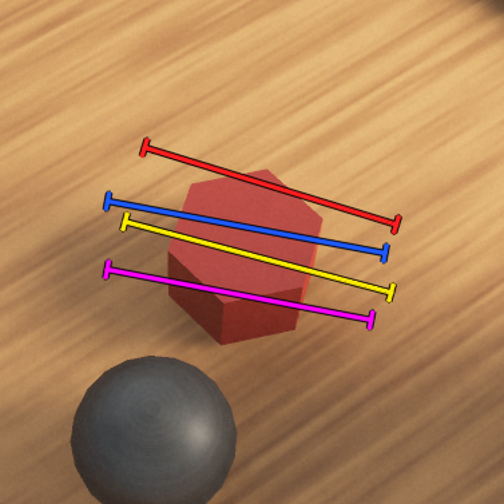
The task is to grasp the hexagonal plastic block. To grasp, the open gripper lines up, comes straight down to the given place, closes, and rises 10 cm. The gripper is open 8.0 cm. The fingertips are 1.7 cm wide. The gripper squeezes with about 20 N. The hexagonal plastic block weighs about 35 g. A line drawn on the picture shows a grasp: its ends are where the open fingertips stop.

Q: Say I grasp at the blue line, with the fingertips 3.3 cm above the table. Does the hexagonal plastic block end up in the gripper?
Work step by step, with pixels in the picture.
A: Open fingertips: [107, 201] and [385, 253]
Way in: clear.
Between the pads: nothing. They close 0.5 cm short of it.
Answer: No
